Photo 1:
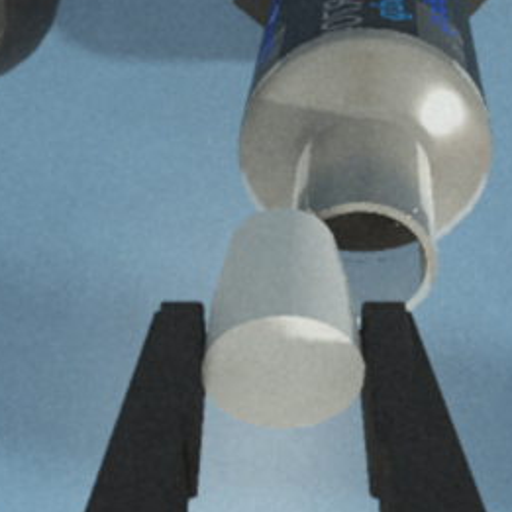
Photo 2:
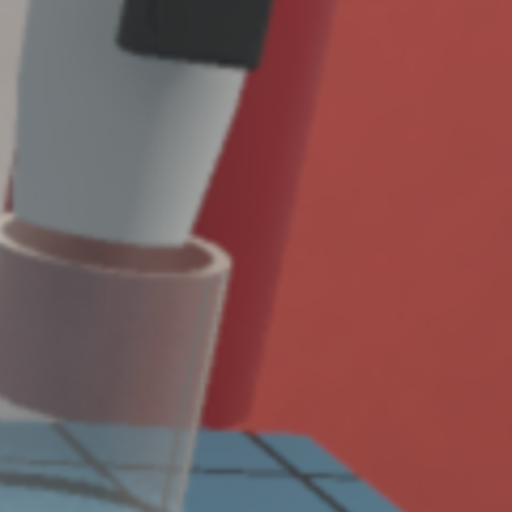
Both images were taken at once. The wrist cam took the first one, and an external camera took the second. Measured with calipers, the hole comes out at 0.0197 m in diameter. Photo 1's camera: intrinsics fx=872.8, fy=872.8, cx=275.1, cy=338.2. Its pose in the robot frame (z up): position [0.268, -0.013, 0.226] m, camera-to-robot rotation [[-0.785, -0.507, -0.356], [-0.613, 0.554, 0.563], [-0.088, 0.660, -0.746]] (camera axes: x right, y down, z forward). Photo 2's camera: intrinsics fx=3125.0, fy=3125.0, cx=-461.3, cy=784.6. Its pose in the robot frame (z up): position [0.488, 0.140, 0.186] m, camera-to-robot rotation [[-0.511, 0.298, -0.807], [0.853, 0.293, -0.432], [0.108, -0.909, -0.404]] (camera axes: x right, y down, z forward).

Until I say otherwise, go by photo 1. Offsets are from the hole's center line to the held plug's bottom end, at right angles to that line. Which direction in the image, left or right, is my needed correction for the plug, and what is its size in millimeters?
Right, 11.5 mm
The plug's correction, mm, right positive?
11.5 mm
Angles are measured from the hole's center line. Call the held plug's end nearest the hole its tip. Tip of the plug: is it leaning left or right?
Left.
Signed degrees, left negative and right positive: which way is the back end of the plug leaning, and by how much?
+5°
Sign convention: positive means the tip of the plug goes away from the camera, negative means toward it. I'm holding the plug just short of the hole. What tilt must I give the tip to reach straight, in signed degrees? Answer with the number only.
3
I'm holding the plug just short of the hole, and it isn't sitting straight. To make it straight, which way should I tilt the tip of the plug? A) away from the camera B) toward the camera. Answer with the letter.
A
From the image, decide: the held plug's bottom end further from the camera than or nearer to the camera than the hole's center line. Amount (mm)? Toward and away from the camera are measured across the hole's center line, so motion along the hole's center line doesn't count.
4.6 mm nearer
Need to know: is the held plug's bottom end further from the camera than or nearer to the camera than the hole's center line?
nearer
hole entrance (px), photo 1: [360, 267]
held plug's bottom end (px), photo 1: [282, 251]
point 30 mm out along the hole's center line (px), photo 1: [356, 413]
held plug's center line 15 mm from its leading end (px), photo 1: [282, 324]
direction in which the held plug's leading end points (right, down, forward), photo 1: [0.00, -0.70, 0.72]
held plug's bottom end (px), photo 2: [98, 227]
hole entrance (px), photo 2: [107, 243]
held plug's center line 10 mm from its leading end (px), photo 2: [121, 112]
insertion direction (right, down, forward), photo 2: [-0.11, 0.91, 0.40]
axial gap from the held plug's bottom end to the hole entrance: 4.0 mm
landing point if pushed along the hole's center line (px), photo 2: [89, 272]
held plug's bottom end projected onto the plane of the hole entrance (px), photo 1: [284, 235]
